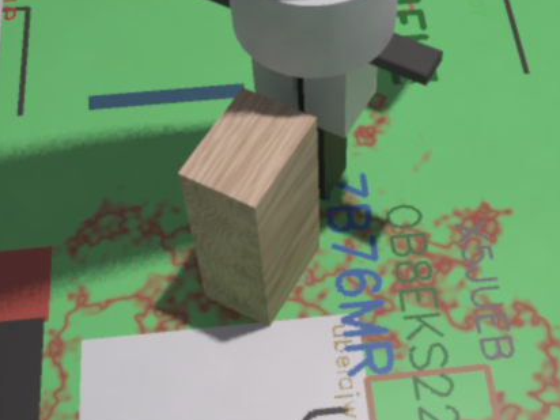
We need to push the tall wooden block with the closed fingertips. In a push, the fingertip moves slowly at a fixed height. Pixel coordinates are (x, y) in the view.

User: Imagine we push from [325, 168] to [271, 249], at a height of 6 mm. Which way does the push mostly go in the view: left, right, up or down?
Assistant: down

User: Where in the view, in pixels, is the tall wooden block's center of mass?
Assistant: [256, 214]

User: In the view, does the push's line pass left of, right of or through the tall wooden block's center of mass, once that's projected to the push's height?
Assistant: Through it

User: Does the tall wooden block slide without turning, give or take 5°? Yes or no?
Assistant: Yes
